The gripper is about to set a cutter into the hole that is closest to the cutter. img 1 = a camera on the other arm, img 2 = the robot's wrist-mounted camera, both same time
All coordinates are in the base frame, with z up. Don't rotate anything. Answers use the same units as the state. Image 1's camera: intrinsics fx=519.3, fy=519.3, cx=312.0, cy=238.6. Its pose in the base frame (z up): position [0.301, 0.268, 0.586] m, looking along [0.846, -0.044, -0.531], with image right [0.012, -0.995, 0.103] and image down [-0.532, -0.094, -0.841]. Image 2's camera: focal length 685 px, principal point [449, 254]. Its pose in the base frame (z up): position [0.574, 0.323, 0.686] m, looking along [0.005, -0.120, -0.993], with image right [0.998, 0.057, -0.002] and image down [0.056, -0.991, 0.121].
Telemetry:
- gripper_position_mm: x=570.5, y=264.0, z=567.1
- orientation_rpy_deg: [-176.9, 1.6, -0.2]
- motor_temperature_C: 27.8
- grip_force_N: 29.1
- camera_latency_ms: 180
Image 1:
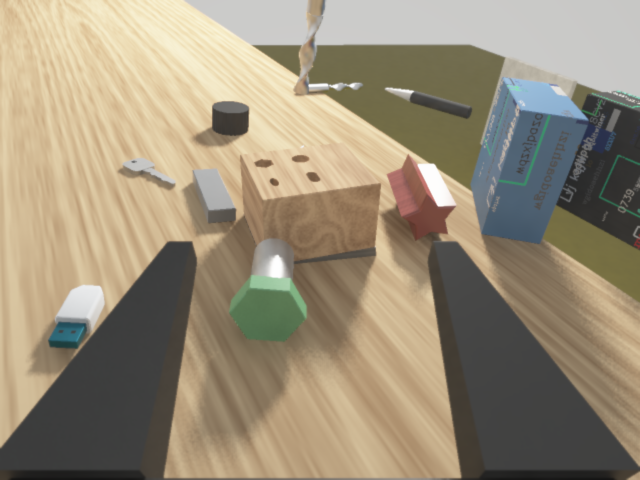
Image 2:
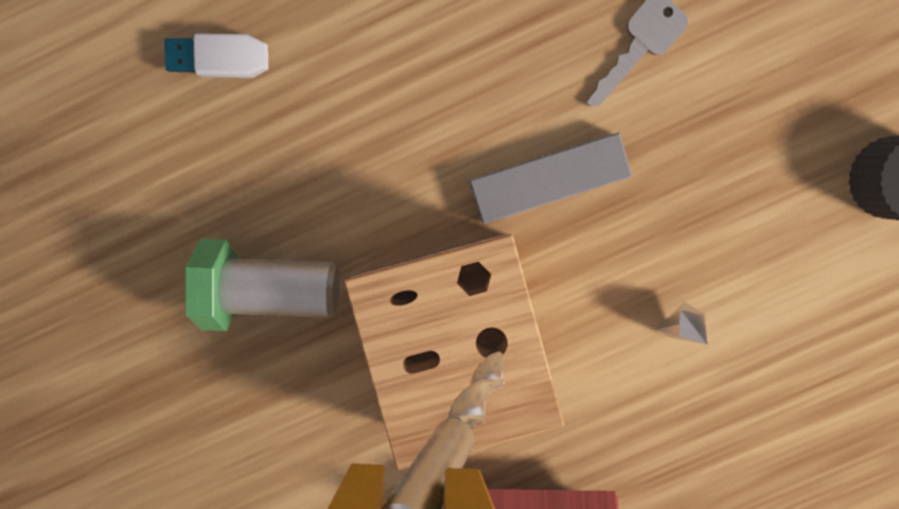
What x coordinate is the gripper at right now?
570.5
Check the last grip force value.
29.1 N
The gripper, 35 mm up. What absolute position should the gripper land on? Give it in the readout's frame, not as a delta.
x=570.5, y=264.0, z=602.1
